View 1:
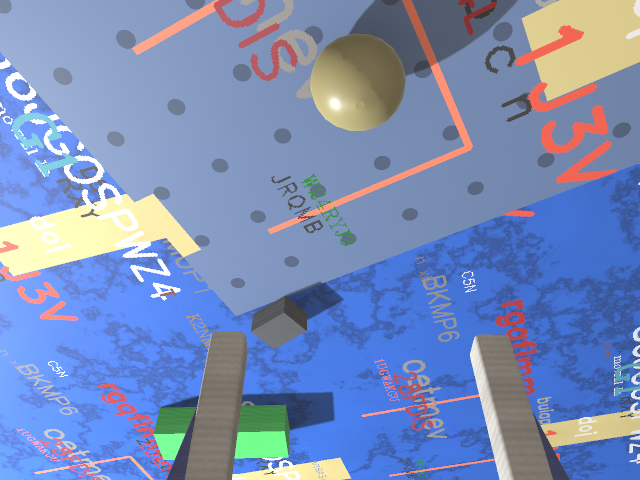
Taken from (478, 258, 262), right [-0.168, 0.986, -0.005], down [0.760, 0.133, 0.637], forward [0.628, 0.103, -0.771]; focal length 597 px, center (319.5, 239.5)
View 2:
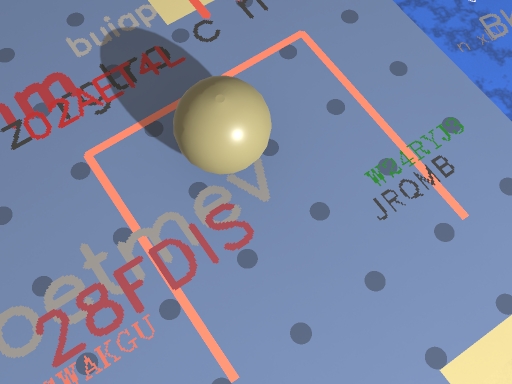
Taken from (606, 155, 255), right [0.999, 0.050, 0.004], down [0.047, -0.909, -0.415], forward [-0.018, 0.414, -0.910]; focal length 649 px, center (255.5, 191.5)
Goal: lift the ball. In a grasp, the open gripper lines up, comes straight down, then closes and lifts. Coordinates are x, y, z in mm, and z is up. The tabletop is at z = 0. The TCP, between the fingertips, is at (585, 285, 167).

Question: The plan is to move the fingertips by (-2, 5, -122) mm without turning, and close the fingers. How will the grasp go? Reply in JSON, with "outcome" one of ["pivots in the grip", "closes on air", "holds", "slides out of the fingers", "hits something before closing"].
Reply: {"outcome": "closes on air"}

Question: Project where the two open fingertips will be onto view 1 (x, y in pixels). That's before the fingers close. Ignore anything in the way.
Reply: (291, 103) and (427, 104)

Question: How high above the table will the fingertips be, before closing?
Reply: 45 mm

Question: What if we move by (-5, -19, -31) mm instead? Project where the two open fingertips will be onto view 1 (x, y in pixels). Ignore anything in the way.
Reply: (189, 236) and (388, 238)

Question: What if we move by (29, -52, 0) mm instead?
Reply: (39, 393) and (245, 395)

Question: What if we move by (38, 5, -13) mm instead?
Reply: (256, 394) and (438, 396)

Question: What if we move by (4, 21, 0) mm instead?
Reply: (329, 363) and (546, 365)

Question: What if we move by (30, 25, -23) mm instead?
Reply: (327, 357) and (504, 359)
